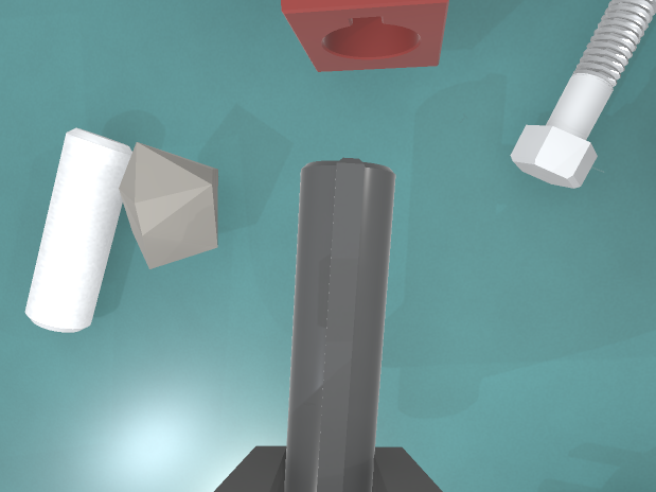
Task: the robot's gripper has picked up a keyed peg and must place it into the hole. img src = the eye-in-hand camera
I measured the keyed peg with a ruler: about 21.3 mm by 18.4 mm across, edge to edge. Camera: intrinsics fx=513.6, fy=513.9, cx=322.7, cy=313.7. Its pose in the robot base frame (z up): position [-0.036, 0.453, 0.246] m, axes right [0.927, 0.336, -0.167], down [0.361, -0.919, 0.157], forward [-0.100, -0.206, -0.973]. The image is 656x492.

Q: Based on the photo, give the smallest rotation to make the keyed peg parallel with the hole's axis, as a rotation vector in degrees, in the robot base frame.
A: [2, 1, 3]
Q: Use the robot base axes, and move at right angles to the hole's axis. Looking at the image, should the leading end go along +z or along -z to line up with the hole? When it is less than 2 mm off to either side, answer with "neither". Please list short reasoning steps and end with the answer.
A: Move right ≈ 4.1 mm, along [0.94, 0.34, -0.10]
Move to the far side ≈ 7.1 mm, along [-0.09, -0.03, -1.00]
z: 4.1 × -0.1 + 7.1 × -1.0 = -7.5 mm
Answer: -z
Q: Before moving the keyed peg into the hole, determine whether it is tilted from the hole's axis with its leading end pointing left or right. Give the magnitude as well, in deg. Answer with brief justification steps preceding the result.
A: Leading end at (348, 167)
50 mm back along its center line: (332, 416)
If it were straight, that would be at (346, 414)
The difference has a component of 13.3 px left
At about 4.81 px/mm, that's 13.3 / 4.81 = 2.8 mm
Its tail end leans asin(2.8 / 50) = 3° that way, so its leading end points right
Answer: 3° right
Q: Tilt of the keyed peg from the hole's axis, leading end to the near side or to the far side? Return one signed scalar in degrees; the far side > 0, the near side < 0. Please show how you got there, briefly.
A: Leading end at (348, 167)
50 mm back along its center line: (332, 416)
If it were straight, that would be at (346, 414)
The difference has a component of 2.6 px to the near side
At about 1.71 px/mm, that's 2.6 / 1.71 = 1.5 mm
Its tail end leans asin(1.5 / 50) = 2° that way, so its leading end points to the far side
Answer: 2
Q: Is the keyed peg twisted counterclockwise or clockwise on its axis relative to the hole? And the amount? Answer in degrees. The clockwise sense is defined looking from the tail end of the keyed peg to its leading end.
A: 9° clockwise
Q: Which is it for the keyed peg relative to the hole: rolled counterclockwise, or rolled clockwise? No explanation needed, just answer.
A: clockwise
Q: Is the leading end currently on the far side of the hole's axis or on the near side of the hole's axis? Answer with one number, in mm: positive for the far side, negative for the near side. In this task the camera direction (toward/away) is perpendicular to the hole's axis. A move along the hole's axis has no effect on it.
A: -7.1
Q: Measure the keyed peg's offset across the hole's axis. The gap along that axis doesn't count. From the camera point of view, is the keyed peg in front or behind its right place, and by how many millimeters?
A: In front, 7.1 mm
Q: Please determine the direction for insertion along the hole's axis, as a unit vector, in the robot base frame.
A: [-0.34, 0.94, 0.00]
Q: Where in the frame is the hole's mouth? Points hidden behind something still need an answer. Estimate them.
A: (370, 43)
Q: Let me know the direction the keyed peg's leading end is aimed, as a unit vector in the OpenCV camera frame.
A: [0.06, -0.99, -0.13]
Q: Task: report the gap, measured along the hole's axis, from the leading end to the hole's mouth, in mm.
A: 24.8
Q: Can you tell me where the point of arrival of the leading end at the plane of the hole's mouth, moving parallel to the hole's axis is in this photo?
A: (349, 30)
